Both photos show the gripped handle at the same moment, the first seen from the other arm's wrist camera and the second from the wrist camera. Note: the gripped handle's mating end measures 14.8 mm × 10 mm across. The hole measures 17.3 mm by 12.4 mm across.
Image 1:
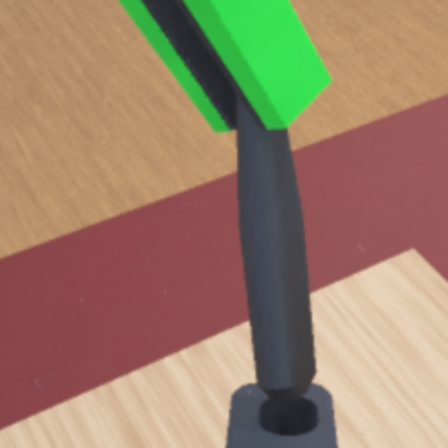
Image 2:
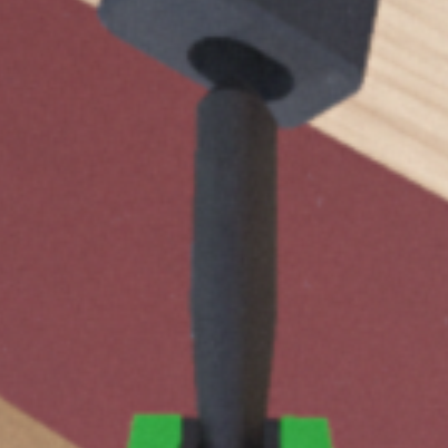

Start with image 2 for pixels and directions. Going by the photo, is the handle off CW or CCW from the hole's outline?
It's off 29° CW.

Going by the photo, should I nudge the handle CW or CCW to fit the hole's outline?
Nudge it 29° CCW.

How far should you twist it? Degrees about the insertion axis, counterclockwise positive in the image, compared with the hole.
+29

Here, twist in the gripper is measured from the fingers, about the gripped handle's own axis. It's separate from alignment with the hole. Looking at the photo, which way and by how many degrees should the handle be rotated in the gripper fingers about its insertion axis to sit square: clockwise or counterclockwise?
clockwise, 26°

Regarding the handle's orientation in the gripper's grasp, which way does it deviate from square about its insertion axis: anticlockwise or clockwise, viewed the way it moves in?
Anticlockwise

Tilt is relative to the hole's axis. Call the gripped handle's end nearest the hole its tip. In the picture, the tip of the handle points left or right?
left

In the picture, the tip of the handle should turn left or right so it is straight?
right
